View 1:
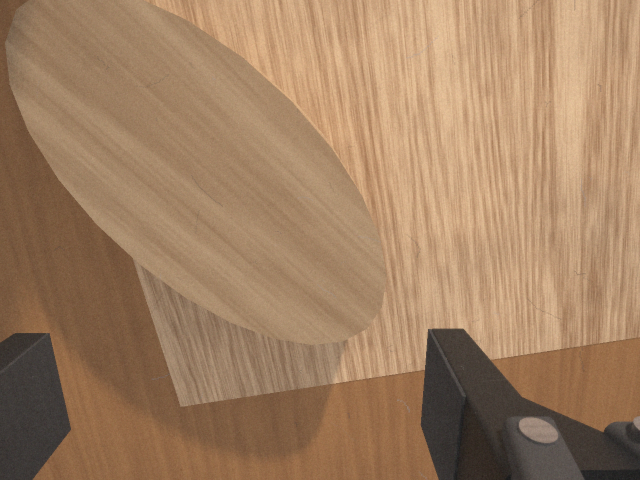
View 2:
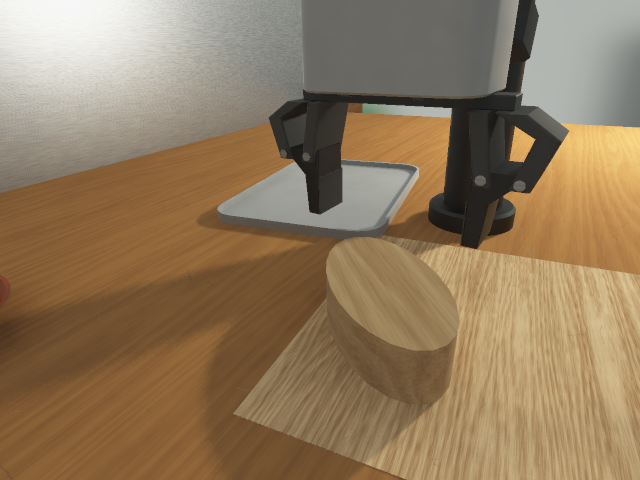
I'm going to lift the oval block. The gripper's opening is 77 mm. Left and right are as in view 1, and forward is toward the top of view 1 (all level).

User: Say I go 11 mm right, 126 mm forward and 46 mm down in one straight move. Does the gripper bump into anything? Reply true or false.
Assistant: false
